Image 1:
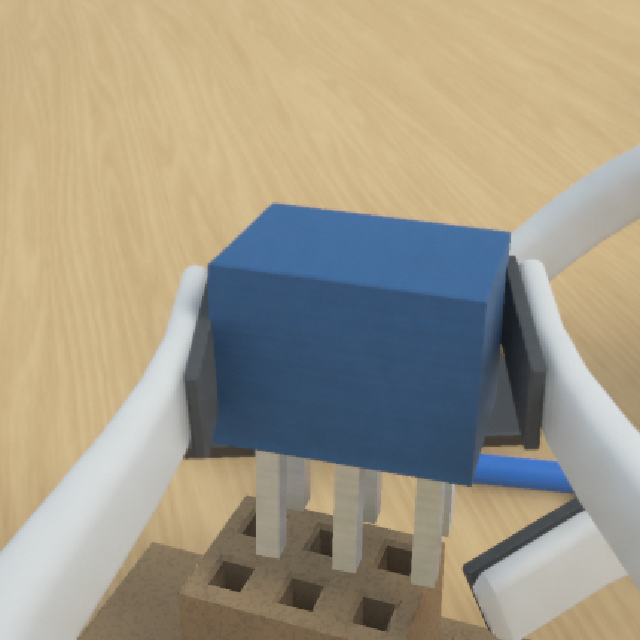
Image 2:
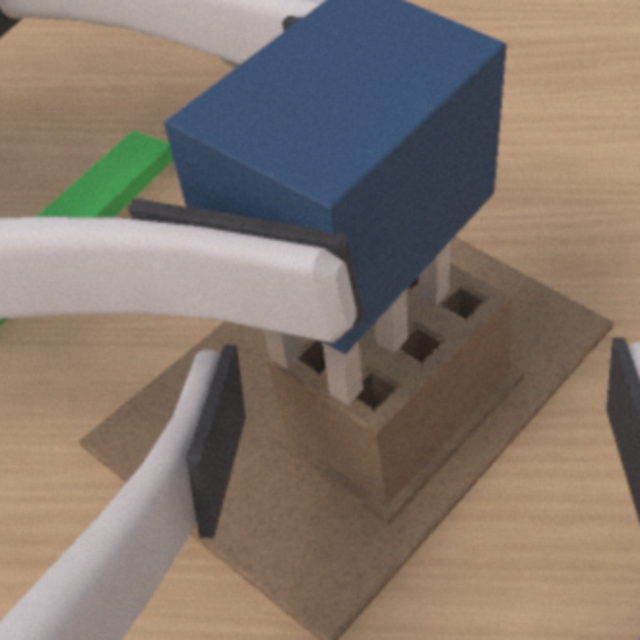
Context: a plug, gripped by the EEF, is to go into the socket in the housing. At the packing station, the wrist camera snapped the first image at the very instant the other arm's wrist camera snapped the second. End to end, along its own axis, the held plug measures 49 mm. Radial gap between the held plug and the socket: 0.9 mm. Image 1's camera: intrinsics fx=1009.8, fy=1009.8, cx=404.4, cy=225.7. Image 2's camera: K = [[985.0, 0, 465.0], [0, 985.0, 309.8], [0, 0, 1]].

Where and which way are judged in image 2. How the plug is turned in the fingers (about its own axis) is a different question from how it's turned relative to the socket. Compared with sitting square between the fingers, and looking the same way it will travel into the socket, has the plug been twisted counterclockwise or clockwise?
clockwise

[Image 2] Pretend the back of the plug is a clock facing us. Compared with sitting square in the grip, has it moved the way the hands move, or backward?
It has moved the way the hands move, 15°.

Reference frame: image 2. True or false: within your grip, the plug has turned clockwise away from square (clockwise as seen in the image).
True

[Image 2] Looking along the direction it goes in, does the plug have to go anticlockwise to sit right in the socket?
No

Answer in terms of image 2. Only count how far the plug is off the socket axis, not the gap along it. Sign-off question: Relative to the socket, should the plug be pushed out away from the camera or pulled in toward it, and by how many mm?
Out away from the camera, 5 mm

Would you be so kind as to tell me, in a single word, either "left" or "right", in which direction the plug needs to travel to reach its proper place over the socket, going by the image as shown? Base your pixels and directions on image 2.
right

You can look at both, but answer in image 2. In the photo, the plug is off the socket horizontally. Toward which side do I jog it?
The right side

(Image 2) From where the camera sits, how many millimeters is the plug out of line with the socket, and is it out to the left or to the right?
5 mm, to the left

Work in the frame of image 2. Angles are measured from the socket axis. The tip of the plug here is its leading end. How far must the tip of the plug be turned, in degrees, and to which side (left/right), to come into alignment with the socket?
3 degrees, right

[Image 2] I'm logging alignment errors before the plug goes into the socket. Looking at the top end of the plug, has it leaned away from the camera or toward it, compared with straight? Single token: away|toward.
toward

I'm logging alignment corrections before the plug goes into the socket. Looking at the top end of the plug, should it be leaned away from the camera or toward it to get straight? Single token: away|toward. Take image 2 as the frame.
away
